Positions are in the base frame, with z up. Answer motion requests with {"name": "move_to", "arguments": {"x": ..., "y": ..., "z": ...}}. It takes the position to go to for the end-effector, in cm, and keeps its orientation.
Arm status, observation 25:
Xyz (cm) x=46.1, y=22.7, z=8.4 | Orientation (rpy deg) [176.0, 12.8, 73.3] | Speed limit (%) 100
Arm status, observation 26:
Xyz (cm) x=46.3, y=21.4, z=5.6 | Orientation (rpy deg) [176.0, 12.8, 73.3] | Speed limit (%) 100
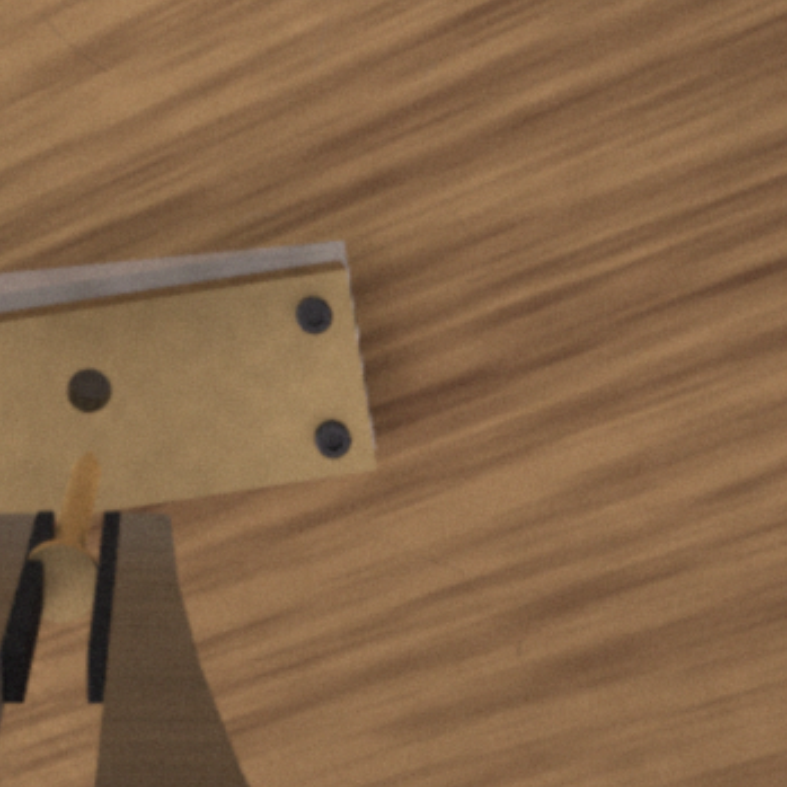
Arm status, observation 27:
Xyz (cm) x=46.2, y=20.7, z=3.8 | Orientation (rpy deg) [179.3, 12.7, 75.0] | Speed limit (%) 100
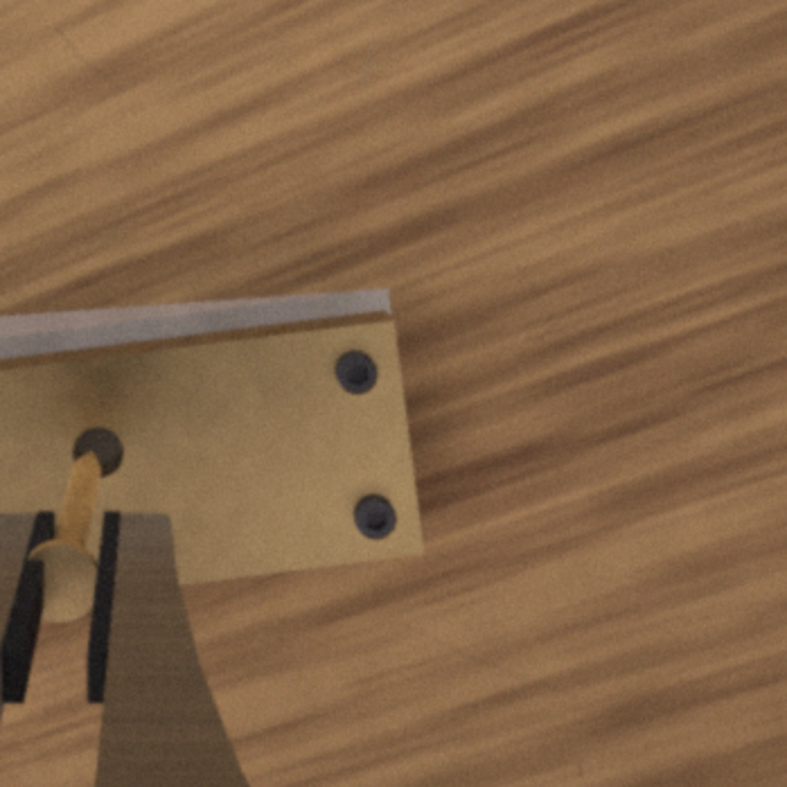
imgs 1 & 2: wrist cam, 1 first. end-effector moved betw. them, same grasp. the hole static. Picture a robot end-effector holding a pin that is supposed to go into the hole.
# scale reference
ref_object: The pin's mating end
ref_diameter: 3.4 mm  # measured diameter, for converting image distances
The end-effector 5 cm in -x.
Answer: {"name": "move_to", "arguments": {"x": 41.2, "y": 20.7, "z": 3.8}}
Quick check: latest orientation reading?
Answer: [179.3, 12.7, 75.0]
